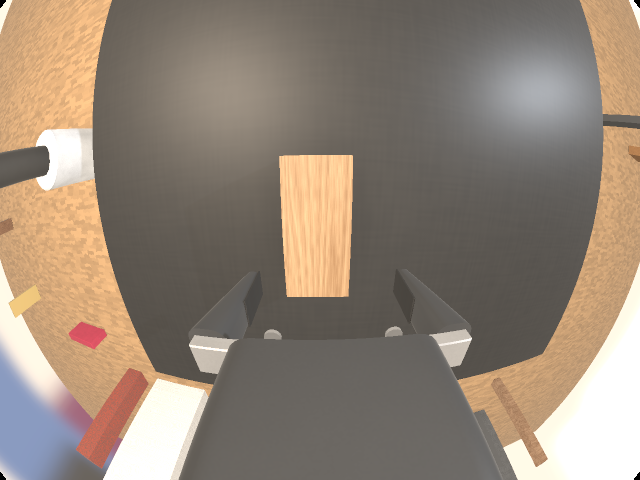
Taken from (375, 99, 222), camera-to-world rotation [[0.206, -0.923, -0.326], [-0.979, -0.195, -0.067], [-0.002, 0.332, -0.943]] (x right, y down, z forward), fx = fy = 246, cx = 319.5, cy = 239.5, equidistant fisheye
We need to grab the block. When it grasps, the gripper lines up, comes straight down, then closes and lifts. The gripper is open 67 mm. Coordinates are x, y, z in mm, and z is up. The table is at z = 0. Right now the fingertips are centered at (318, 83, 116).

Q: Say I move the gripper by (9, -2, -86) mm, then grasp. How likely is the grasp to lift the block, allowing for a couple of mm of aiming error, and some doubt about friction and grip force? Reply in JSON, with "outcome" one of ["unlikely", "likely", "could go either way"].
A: {"outcome": "could go either way"}
